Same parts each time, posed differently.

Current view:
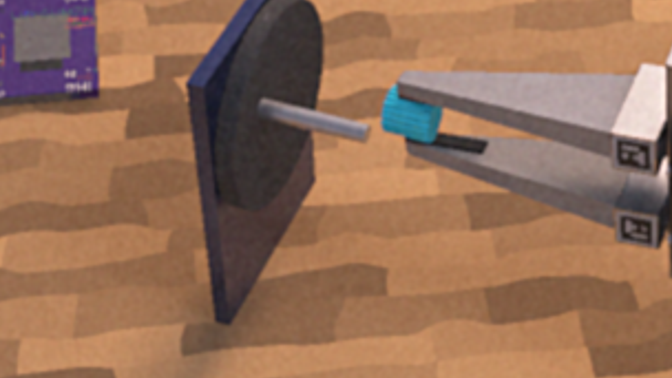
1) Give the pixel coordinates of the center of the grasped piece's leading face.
[389, 108]

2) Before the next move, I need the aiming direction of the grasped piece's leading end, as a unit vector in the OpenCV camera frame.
[-0.97, -0.24, 0.07]

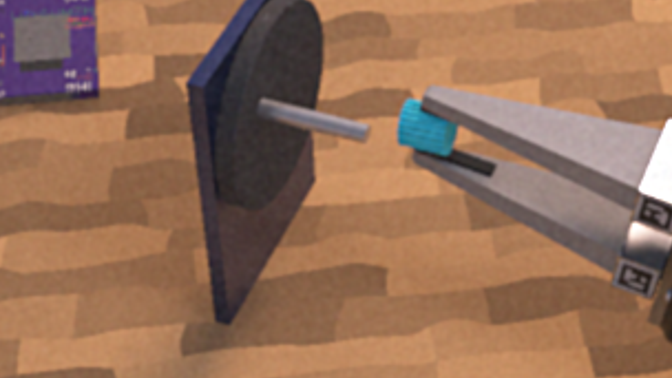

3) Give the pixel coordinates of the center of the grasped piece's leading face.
[405, 122]

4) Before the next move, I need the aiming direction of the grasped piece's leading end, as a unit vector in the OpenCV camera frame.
[-0.97, -0.21, 0.10]

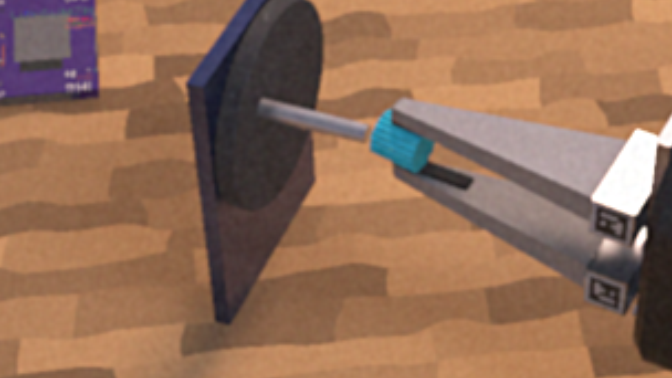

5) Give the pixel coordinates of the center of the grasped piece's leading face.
[382, 130]

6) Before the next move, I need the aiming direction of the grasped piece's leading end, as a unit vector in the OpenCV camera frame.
[-0.90, -0.40, 0.18]

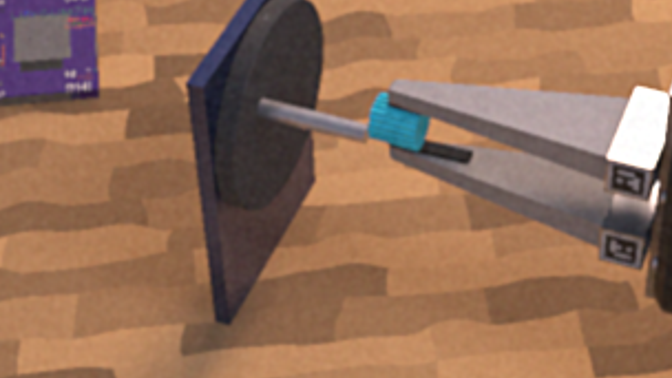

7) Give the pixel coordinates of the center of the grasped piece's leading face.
[376, 115]

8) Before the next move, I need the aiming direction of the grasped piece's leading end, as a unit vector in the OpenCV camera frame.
[-0.96, -0.26, 0.08]

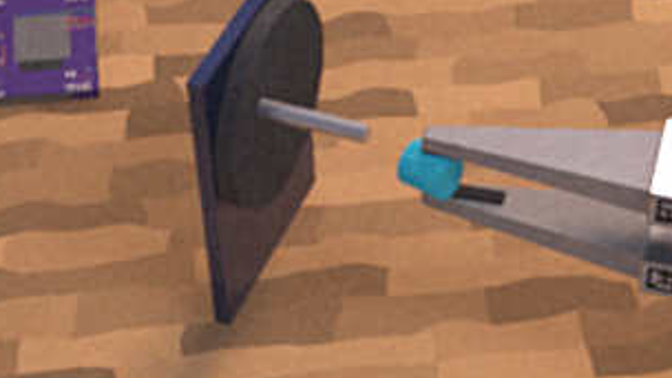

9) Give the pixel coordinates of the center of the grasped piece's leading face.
[410, 160]

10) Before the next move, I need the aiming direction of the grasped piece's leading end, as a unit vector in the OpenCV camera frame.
[-0.87, -0.37, 0.31]

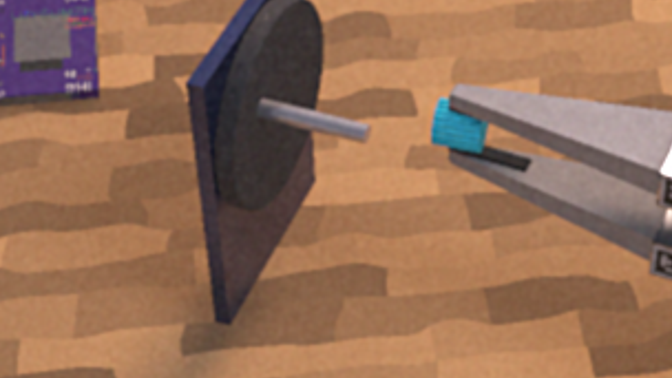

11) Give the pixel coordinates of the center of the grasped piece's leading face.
[436, 120]

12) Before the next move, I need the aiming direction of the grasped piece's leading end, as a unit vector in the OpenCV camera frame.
[-0.98, -0.18, 0.00]

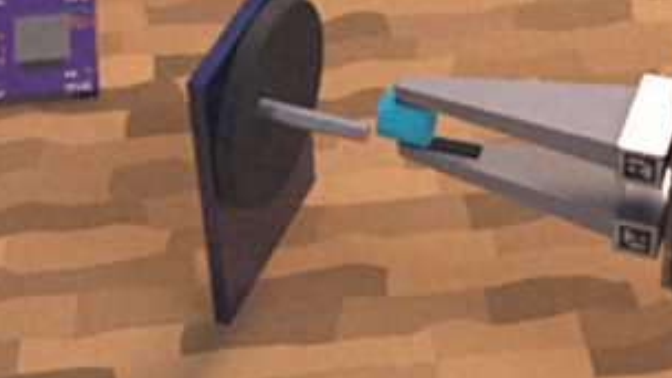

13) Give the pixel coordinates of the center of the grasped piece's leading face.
[383, 113]

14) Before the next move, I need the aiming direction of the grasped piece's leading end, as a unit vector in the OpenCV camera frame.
[-0.98, -0.20, 0.07]

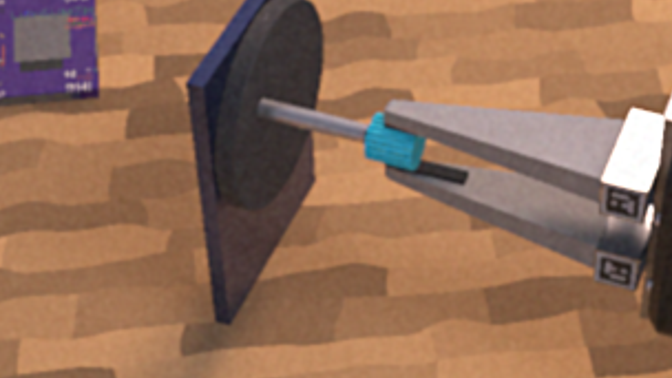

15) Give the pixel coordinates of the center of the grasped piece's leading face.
[372, 135]

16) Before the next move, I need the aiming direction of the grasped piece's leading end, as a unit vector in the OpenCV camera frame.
[-0.97, -0.24, 0.07]
